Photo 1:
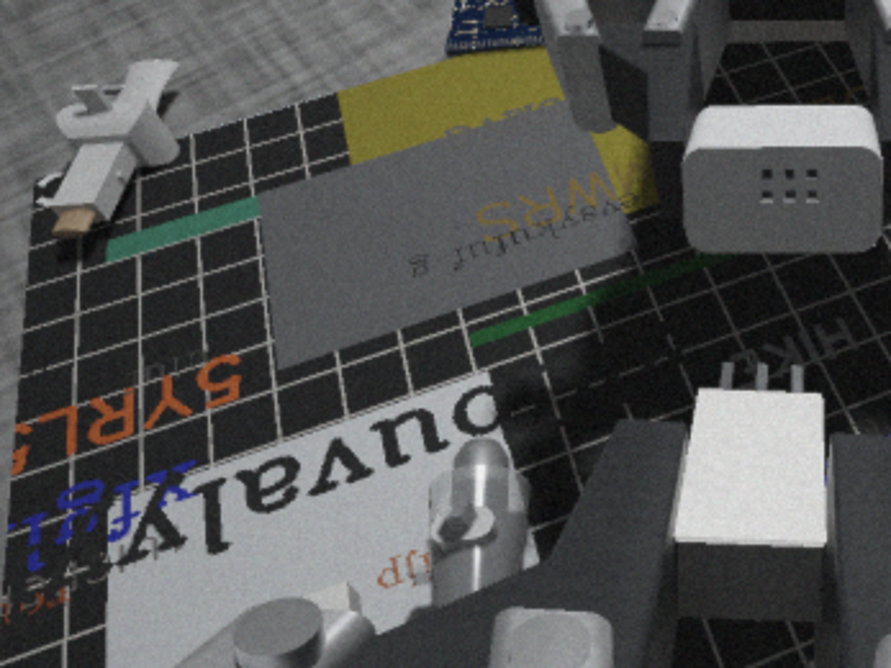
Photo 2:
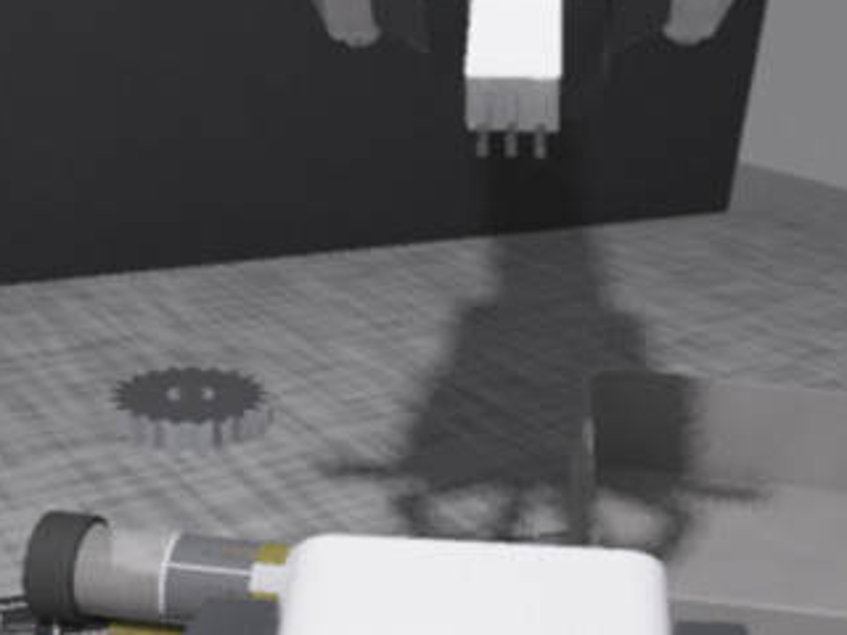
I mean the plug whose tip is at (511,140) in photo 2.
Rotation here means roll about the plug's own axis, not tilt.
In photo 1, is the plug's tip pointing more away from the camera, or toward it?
Away

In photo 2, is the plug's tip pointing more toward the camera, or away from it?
Toward
